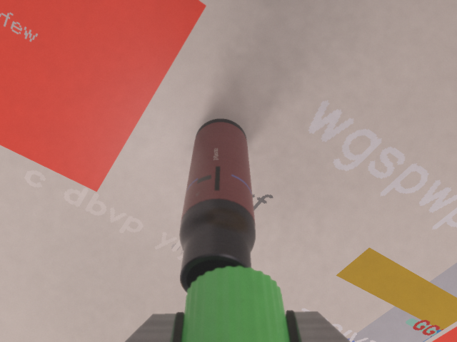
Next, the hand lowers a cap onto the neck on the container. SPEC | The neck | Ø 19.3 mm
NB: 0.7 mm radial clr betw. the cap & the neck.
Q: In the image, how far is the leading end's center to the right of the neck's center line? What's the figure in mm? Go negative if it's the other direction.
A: +4.8
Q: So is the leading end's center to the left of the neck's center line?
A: No
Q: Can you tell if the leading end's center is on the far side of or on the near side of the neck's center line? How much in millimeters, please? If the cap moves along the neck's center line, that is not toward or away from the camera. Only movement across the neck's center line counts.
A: Far side, 2.1 mm
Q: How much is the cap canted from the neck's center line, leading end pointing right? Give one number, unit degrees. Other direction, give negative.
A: -1
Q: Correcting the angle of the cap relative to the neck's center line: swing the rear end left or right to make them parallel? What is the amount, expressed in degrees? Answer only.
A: Left, 1 degree
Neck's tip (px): [216, 280]
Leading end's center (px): [234, 299]
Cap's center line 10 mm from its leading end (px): [235, 334]
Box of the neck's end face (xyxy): [179, 254, 252, 304]
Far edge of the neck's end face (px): [216, 304]
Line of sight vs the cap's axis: 53 degrees
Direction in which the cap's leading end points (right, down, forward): [-0.01, -0.55, 0.84]
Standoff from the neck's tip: 4.1 mm
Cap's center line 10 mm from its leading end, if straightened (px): [234, 334]
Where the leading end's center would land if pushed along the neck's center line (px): [233, 286]
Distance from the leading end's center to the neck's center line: 5.2 mm
